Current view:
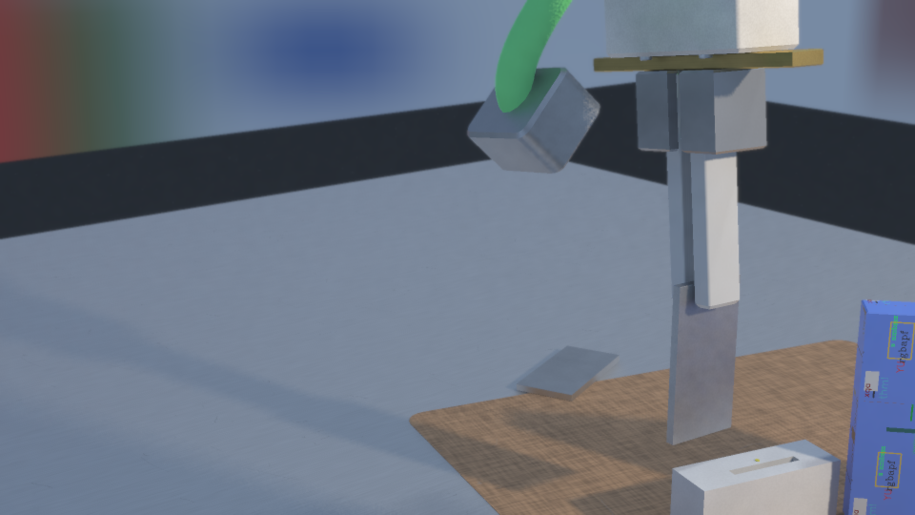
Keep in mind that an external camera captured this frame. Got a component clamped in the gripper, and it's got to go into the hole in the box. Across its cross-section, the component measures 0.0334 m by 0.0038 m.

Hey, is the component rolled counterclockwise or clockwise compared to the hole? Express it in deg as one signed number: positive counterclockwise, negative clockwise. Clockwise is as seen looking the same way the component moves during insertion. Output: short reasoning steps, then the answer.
Across its bottom, its midline runs from [669, 444] to [727, 426]
Matched to the hole, that would run from [665, 441] to [731, 428]
So it's rolled about 9° counterclockwise
Final answer: 9
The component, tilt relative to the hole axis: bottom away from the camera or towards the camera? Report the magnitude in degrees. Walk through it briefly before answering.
Bottom at [699, 434]
50 mm back along its center line: [705, 323]
If it were straight, that would be at [705, 323]
The difference has a component of 0.0 px towards the camera
At about 0.79 px/mm, that's 0.0 / 0.79 = 0.0 mm
Its tail end leans asin(0.0 / 50) = 0° that way
Final answer: 0°
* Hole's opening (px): [764, 465]
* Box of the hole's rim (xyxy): [728, 456, 799, 474]
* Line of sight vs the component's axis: 66°
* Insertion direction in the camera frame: [0.00, 0.96, 0.28]
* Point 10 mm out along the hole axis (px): [766, 443]
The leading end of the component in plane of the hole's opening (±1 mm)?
No
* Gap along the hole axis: 13.3 mm
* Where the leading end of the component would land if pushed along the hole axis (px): [697, 463]
